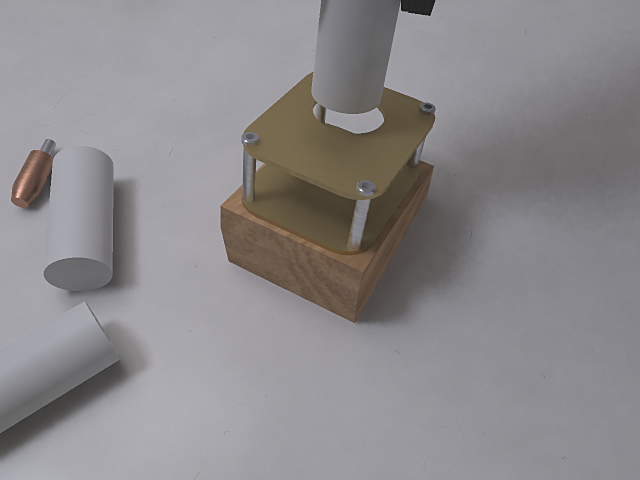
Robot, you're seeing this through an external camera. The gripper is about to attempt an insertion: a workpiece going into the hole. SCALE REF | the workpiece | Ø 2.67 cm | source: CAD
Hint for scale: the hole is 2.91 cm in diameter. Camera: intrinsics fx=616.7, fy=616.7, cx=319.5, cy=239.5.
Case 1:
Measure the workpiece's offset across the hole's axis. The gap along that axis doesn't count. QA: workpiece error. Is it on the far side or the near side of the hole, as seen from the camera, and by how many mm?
Near side, 5.6 mm
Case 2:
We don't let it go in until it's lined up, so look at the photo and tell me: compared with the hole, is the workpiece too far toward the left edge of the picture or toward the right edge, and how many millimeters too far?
Toward the left edge, 2.1 mm
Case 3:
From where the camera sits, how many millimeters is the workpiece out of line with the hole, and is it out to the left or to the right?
2.1 mm, to the left
